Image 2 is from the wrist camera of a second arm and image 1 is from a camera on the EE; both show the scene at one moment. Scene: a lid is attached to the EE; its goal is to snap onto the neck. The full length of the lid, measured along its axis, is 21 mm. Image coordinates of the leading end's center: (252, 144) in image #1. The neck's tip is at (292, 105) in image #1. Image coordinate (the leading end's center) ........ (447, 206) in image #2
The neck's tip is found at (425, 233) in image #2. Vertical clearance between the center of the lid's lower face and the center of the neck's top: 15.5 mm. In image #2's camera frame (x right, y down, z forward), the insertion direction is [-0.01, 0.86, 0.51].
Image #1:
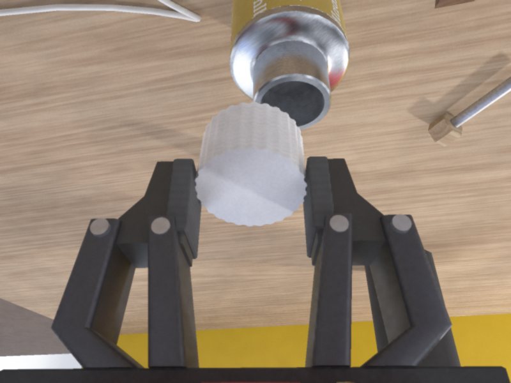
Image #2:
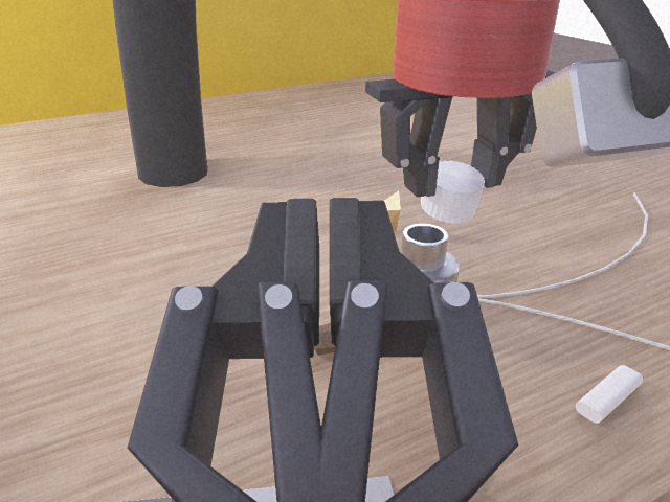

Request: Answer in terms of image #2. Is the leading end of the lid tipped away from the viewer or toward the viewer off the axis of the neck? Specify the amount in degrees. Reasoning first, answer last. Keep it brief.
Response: Leading end at (447, 206)
20 mm back along its center line: (455, 177)
If it were straight, that would be at (451, 174)
The difference has a component of 2.2 px toward the viewer
At about 0.69 px/mm, that's 2.2 / 0.69 = 3.2 mm
Its tail end leans asin(3.2 / 20) = 9° that way, so its leading end points away from the viewer
Final answer: away, 9°
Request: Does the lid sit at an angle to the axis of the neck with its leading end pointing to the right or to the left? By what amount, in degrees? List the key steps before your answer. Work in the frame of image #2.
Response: Leading end at (447, 206)
20 mm back along its center line: (455, 177)
If it were straight, that would be at (451, 174)
The difference has a component of 4.3 px to the right
At about 1.82 px/mm, that's 4.3 / 1.82 = 2.4 mm
Its tail end leans asin(2.4 / 20) = 7° that way, so its leading end points to the left
Final answer: left, 7°
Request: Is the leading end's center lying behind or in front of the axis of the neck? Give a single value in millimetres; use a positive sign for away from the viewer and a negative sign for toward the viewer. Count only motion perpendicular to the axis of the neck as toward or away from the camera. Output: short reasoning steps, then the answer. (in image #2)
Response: Image #2: leading end at (447, 206), neck at (425, 233)
Image #1: leading end at (252, 144), neck at (292, 105)
Let g be the gap along the axis, d the offset away from image #2's camera, and s the offset to the right in image #2
s ≈ 10.9 mm
In image #2 it looks 17.3 mm out along the axis: 0.88 g + 0.48 d - 0.01 s = 17.3
In image #1 it looks -13.5 mm across the axis (right is positive): -0.6 d - 0.8 s = -13.5
Solving: g = 15.4 mm, d = 8.0 mm
Final answer: 8.0
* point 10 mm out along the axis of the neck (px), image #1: (293, 128)
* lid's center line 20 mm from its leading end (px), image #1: (250, 188)
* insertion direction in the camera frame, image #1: [0.00, -0.85, 0.53]
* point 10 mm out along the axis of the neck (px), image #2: (427, 218)
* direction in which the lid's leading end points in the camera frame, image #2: [-0.09, 0.75, 0.66]
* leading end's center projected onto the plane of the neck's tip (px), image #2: (444, 229)
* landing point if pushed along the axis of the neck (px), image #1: (252, 109)
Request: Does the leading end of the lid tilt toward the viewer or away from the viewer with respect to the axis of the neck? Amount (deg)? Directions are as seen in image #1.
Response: away, 11°
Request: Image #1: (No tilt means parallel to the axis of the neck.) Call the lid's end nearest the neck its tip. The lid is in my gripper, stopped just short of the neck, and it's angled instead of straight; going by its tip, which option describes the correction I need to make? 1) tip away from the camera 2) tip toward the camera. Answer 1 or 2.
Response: 2
